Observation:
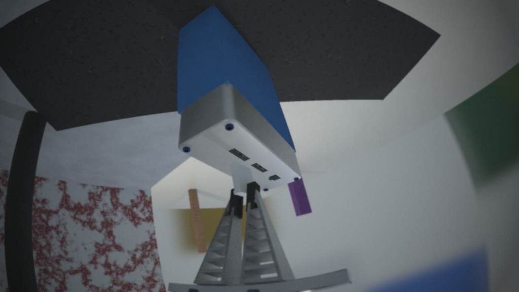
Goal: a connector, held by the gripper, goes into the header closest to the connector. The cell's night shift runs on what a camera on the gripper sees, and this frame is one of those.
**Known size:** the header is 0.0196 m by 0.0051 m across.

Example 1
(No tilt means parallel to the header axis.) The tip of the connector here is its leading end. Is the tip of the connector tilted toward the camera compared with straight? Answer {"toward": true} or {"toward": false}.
{"toward": true}
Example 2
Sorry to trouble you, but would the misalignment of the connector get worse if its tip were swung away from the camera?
No
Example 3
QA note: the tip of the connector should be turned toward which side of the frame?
Right
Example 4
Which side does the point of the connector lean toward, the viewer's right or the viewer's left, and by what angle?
The viewer's left, 3°
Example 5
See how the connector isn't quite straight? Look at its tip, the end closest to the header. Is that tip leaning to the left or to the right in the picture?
Left
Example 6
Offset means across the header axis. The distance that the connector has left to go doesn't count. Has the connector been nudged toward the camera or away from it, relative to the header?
Away from it
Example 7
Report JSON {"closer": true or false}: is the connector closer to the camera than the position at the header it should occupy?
{"closer": false}
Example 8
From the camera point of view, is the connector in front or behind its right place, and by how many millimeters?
Behind, 2.2 mm
